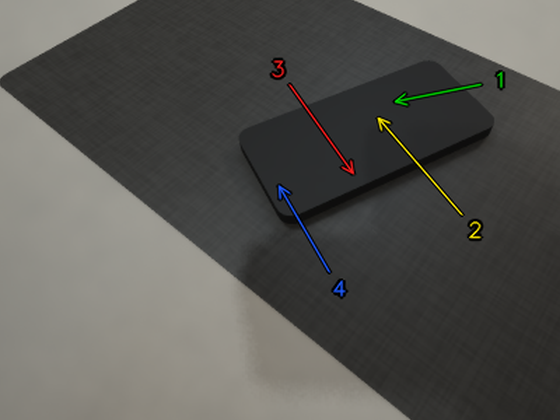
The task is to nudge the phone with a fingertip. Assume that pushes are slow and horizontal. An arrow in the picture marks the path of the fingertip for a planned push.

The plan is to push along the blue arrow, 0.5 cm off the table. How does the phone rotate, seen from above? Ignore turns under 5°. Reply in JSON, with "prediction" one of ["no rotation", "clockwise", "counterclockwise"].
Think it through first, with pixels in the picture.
The push goes from [329, 272] to [279, 186].
In the picture, it goes mostly up.
The center of mass is at [367, 132].
The push's line passes left of the center of mass.
Pushing up, left of the center of mass, turns it clockwise.
Answer: {"prediction": "clockwise"}
